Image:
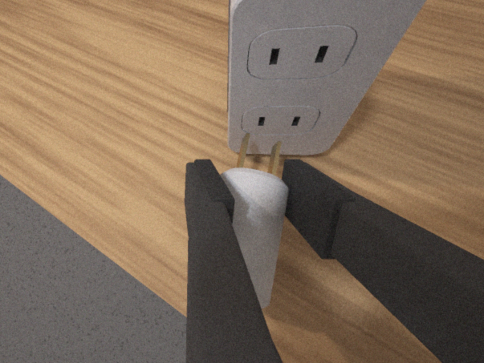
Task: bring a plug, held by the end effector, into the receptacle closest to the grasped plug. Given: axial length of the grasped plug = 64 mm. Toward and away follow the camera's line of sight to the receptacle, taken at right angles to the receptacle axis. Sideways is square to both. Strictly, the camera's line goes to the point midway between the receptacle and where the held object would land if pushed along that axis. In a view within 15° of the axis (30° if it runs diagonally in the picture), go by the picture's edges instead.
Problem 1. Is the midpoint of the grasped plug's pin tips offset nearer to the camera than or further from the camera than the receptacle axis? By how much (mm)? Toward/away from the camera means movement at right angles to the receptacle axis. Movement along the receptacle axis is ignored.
Further, 5.7 mm

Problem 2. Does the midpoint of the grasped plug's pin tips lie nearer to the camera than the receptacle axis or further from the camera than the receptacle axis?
Further

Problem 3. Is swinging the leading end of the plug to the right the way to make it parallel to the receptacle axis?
No

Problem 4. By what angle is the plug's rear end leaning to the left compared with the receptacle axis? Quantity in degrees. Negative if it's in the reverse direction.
11

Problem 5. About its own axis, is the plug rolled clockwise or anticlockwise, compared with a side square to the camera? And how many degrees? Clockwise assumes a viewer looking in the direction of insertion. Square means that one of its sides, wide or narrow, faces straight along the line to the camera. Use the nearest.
Clockwise, 13 degrees

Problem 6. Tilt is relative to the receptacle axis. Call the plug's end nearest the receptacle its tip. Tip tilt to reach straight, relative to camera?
3° away from the camera.

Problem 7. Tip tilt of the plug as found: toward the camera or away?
As found, the tip is tilted 3° toward the camera.

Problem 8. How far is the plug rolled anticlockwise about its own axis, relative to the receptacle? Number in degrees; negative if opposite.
-13
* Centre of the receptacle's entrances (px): (278, 121)
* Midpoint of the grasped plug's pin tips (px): (261, 139)
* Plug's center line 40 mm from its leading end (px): (242, 234)
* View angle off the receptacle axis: 60 degrees
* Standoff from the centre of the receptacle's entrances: 4.8 mm
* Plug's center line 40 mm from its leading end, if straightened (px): (262, 236)
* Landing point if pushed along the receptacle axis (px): (261, 129)
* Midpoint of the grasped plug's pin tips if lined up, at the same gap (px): (278, 132)
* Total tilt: 11 degrees
